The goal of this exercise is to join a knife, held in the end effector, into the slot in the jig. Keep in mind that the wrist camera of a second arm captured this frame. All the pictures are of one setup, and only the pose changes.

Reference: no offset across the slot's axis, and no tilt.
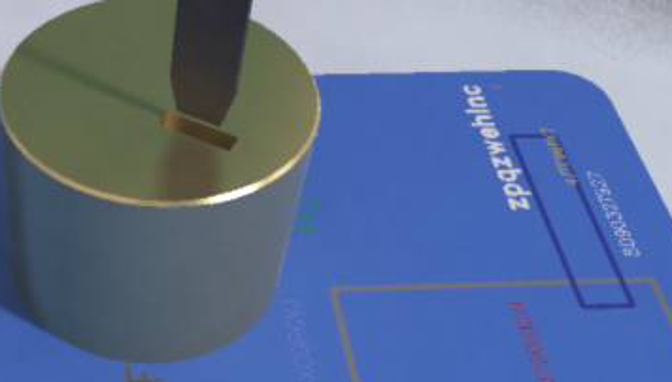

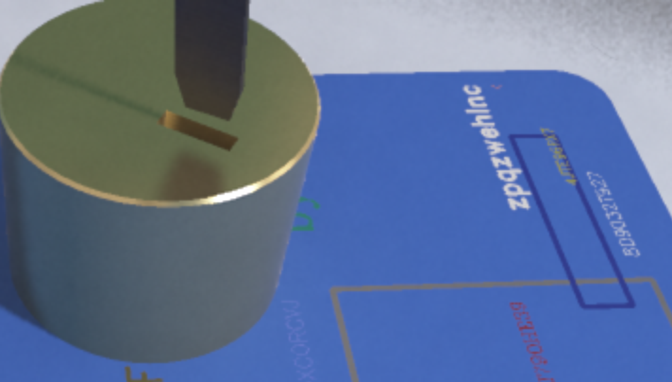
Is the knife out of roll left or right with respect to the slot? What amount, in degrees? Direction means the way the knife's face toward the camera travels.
0.0 deg
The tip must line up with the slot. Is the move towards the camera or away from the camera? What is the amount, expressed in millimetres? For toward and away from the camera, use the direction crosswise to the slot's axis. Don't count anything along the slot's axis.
away, 2 mm
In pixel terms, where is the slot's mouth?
(197, 130)
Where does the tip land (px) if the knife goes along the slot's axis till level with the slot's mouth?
(204, 136)

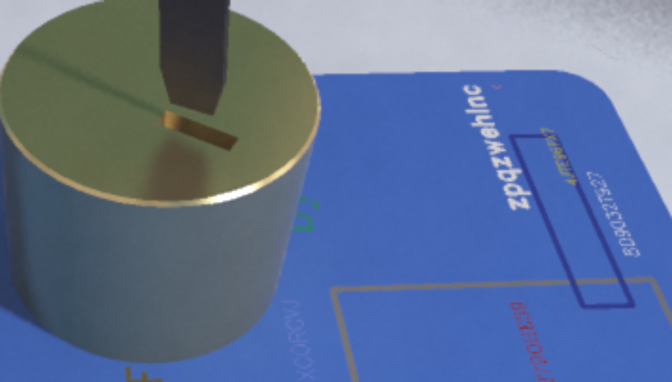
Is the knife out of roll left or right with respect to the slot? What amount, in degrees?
left, 2.8 deg
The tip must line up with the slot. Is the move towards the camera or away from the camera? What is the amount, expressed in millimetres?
towards, 1 mm
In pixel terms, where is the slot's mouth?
(197, 130)
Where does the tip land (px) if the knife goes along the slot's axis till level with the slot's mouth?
(190, 127)

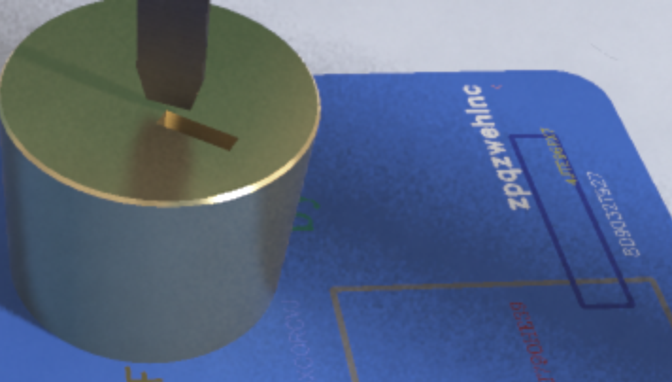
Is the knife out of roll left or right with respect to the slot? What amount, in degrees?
right, 6.7 deg
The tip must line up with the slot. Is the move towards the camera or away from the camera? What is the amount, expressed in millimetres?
towards, 5 mm
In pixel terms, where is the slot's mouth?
(197, 130)
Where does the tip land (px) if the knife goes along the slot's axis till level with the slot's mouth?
(168, 113)

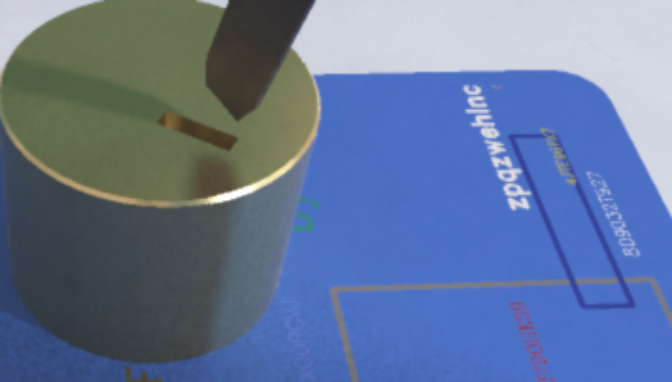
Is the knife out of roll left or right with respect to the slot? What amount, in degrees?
left, 19.5 deg
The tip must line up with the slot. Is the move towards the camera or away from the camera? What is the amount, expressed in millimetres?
towards, 1 mm
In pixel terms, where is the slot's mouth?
(197, 130)
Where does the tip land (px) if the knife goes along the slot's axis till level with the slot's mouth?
(218, 130)

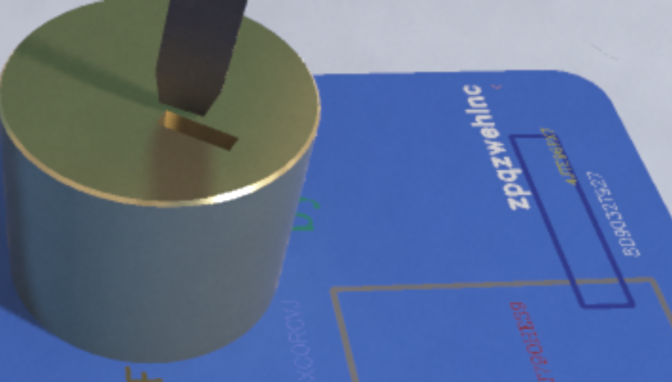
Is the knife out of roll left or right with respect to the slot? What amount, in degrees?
right, 11.8 deg
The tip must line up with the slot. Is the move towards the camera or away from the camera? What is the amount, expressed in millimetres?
towards, 4 mm
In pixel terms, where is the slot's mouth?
(197, 130)
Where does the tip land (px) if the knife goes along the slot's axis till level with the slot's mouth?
(181, 115)

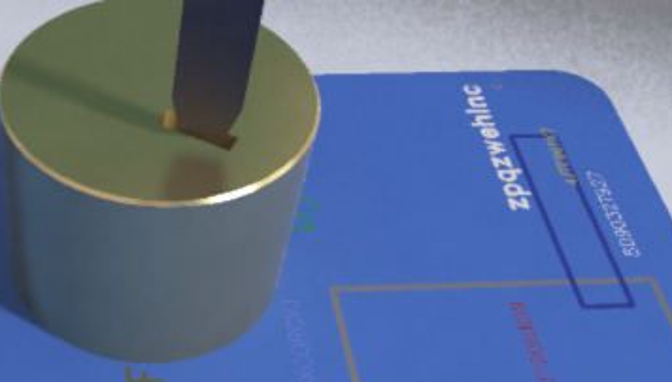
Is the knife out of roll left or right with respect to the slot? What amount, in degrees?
right, 18.1 deg
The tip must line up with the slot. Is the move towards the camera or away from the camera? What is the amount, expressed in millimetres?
away, 4 mm
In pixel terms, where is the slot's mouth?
(197, 130)
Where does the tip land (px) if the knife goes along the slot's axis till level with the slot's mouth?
(200, 144)

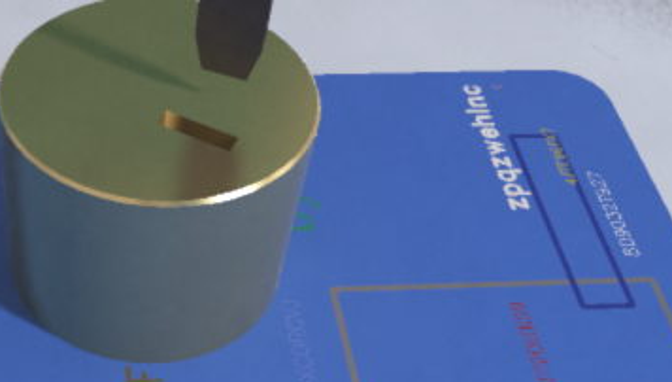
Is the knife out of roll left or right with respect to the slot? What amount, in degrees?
right, 7.5 deg
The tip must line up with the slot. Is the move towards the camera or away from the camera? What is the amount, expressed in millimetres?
towards, 10 mm
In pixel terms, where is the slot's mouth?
(197, 130)
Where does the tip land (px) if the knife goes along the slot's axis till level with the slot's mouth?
(219, 104)
